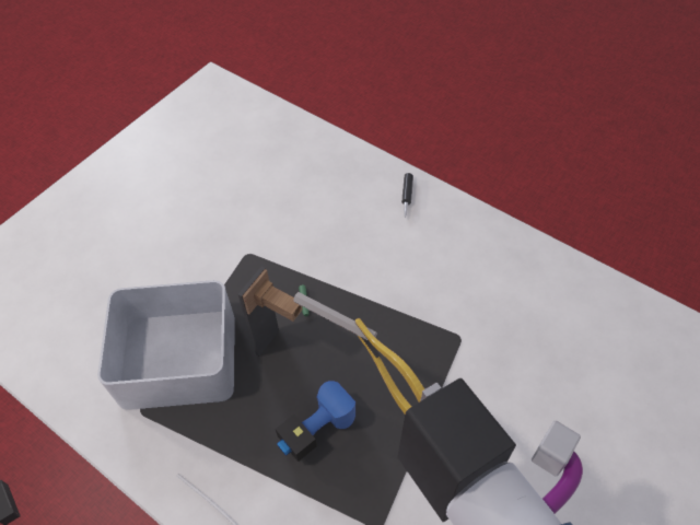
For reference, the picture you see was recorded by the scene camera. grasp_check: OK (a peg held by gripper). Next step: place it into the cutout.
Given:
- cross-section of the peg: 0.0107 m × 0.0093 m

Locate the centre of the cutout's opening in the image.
(297, 311)

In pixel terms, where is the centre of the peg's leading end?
(296, 297)

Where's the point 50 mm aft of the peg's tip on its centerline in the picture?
(343, 321)

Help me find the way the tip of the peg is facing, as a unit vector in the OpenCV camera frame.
[-0.85, -0.41, 0.32]

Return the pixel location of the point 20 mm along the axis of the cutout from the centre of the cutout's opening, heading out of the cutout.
(314, 321)

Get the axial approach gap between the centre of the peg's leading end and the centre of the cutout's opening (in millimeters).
12 mm

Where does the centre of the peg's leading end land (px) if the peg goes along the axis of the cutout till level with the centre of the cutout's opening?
(285, 291)

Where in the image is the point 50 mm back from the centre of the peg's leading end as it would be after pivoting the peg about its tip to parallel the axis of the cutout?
(343, 322)

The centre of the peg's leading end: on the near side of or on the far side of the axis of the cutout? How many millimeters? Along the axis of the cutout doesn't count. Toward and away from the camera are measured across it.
Can't tell exactly from this view: somewhere between 64 mm to the near side and 51 mm to the near side. A closer look or another angle would help.

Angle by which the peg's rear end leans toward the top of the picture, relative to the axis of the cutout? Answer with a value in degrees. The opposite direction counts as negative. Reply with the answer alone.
1

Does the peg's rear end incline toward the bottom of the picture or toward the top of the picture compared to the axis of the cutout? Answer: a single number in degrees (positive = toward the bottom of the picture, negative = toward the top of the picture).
-1

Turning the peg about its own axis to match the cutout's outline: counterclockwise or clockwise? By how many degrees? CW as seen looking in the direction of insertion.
Hard to tell from this view: somewhere between 11° clockwise and 32° counterclockwise. A closer look or another angle would help.
